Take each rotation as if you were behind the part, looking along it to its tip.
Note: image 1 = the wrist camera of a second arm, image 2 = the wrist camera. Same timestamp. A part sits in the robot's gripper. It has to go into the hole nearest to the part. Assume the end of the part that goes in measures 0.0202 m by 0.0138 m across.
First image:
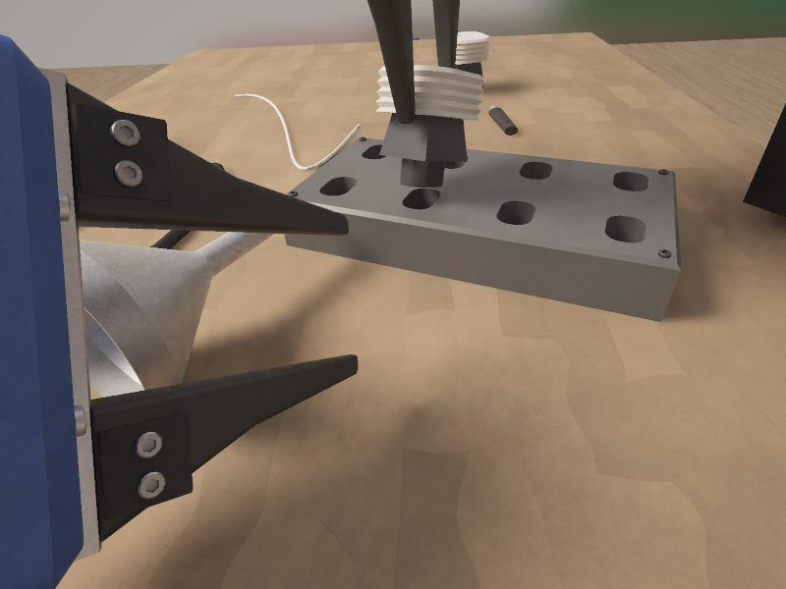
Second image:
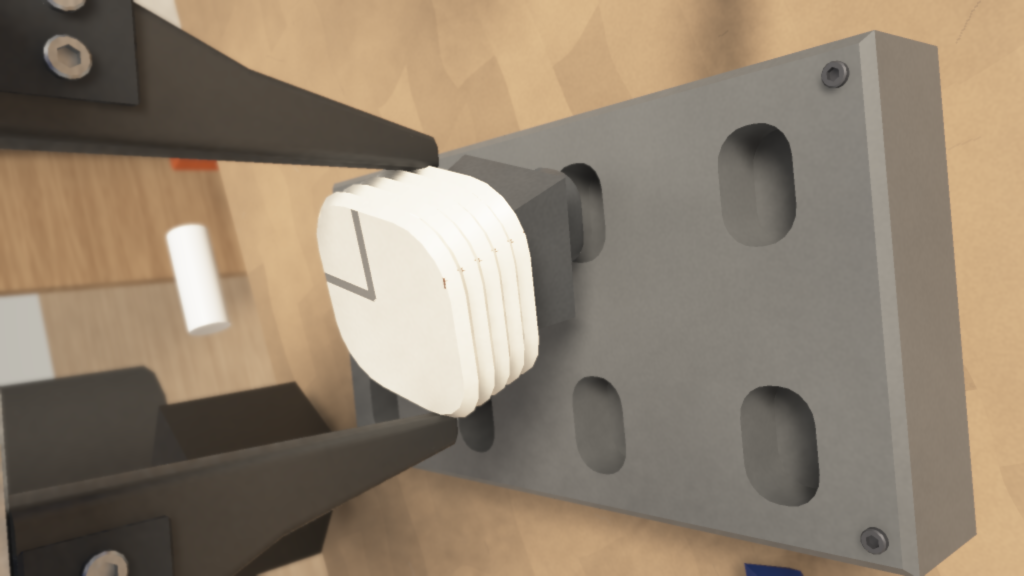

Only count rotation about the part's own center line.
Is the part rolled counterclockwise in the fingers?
No
